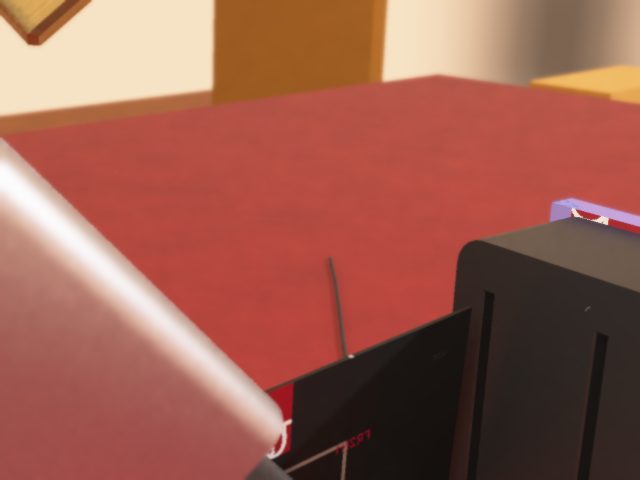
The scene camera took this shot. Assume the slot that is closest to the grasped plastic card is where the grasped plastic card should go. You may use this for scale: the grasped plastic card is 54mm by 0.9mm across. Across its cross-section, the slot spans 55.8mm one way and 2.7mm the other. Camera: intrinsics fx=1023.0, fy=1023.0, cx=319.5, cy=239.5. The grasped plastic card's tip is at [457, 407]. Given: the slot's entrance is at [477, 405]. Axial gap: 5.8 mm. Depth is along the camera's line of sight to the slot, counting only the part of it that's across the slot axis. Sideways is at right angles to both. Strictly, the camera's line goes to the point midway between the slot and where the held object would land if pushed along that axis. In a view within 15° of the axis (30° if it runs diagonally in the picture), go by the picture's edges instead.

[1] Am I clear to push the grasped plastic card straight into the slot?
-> Not yet. Tilt the grasped plastic card's rear end 4 degrees toward the top of the picture and 4 degrees to the near side, pivoting on its tip. Roll it 7 degrees counterclockwise, as seen from its rear end. Move the grasped plastic card 1.2 mm toward the bottom of the picture. Then push it straight in.
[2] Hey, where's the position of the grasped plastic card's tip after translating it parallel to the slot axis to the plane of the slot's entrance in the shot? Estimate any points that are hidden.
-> [473, 401]
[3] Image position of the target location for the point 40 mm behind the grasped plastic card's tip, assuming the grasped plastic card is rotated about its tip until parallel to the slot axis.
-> [327, 459]
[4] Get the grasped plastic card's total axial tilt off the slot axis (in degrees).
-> 5 degrees
